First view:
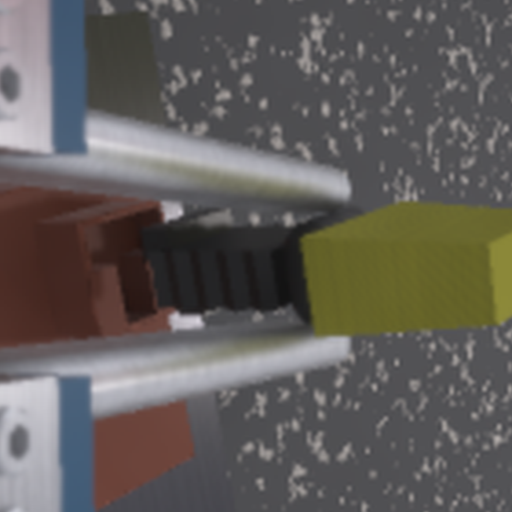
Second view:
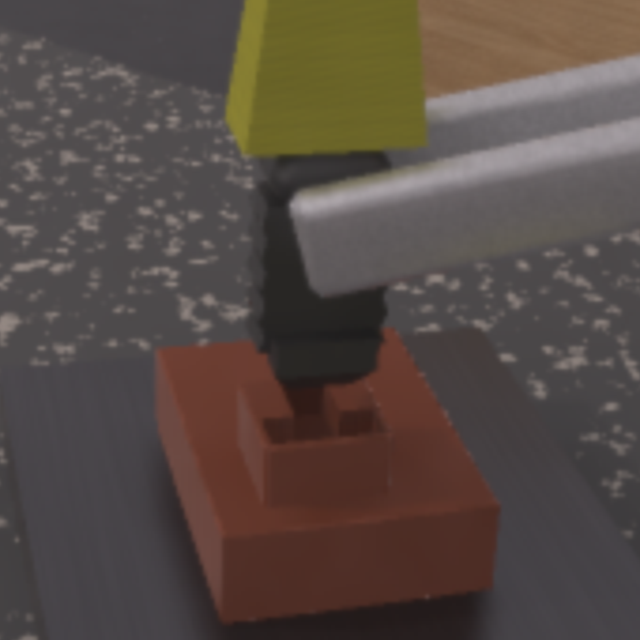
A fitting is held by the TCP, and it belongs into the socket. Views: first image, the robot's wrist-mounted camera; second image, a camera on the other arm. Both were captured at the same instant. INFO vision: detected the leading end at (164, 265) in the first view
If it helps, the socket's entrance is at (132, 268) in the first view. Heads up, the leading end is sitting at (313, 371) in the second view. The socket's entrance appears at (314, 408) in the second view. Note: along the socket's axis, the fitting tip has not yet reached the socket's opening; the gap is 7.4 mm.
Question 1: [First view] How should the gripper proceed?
It's lined up and straight, so slide it straight in.
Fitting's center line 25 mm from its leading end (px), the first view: (275, 265)
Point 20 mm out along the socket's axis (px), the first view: (217, 268)
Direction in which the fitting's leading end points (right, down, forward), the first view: [-0.83, -0.06, 0.55]
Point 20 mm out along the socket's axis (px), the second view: (318, 301)
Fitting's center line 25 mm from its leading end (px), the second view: (319, 233)
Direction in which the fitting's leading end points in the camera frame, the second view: [-0.07, 0.93, 0.37]
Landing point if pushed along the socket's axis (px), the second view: (311, 410)
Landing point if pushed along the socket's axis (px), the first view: (134, 265)
